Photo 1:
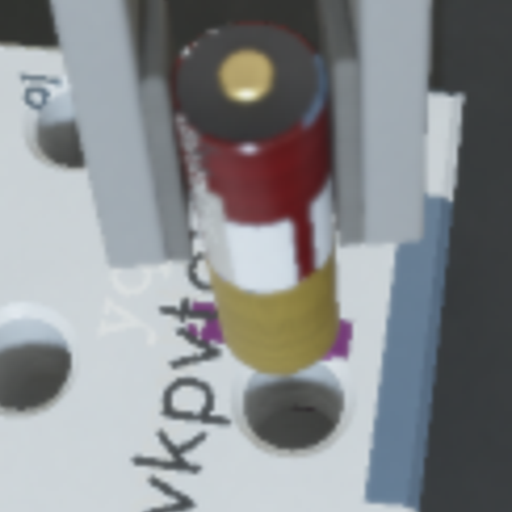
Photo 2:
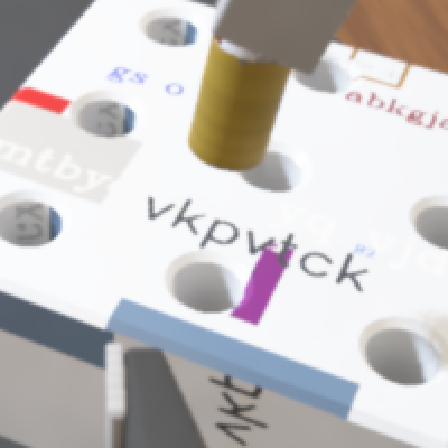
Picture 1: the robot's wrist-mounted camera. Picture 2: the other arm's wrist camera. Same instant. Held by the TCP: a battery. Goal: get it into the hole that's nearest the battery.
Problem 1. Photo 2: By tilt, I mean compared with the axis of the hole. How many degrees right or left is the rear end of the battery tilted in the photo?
4° right.
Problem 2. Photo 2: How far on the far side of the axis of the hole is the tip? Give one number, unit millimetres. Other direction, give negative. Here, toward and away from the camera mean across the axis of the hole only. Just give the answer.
0.7
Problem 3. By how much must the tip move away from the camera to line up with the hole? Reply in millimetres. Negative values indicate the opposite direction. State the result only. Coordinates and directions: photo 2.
-0.7
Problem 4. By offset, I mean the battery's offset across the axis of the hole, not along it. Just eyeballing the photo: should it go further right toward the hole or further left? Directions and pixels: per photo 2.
It should go further right.
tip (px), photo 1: [280, 322]
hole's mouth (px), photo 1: [292, 397]
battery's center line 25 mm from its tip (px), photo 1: [266, 220]
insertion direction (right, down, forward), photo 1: [0.01, 0.47, 0.88]
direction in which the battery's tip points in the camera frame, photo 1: [0.03, 0.53, 0.85]
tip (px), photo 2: [225, 147]
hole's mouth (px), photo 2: [208, 281]
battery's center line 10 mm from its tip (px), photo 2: [238, 101]
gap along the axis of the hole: 33.2 mm
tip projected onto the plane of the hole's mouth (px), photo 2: [203, 277]
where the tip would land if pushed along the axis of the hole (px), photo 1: [288, 406]
